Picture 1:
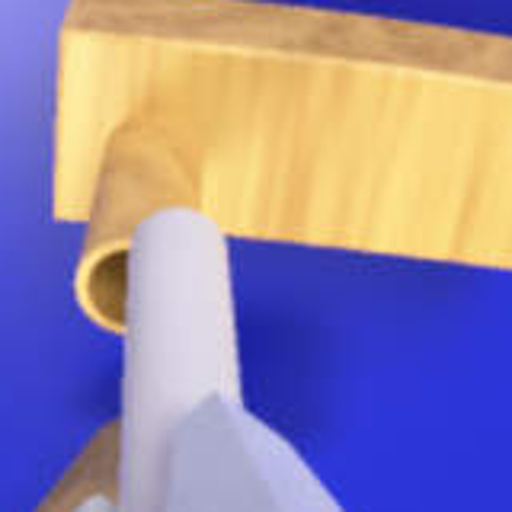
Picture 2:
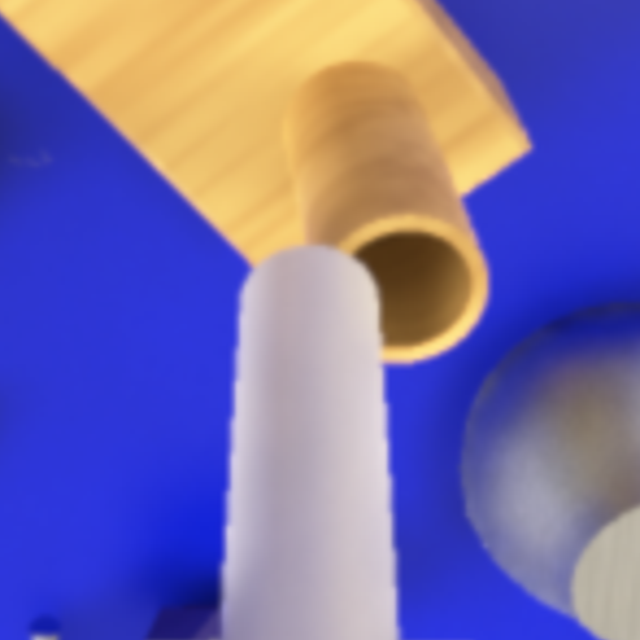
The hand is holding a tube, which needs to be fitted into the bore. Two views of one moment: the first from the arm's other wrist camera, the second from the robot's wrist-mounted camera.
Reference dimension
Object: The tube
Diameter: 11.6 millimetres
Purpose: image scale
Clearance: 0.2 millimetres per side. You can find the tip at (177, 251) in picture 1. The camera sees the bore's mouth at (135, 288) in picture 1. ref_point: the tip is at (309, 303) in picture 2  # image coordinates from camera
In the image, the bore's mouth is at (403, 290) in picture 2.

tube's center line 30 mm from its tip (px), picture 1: (182, 401)
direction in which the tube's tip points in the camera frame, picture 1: [-0.03, -0.63, 0.78]
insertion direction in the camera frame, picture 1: [0.04, -0.69, 0.72]
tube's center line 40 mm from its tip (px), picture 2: (309, 630)
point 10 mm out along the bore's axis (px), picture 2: (422, 355)
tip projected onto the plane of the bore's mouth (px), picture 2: (308, 298)
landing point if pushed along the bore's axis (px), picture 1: (178, 247)
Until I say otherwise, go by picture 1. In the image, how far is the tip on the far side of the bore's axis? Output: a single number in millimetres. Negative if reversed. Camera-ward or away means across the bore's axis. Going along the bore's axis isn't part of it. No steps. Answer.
-6.8
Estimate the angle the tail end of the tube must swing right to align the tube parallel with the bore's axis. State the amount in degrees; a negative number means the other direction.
-3
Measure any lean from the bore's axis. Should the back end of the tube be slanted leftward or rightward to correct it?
It should be slanted leftward.
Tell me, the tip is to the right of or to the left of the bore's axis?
right
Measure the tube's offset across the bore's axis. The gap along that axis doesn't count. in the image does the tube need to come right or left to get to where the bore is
left
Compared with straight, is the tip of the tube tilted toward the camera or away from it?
The tip is tilted 5° away from the camera.
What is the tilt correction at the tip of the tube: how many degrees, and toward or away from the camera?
5° toward the camera
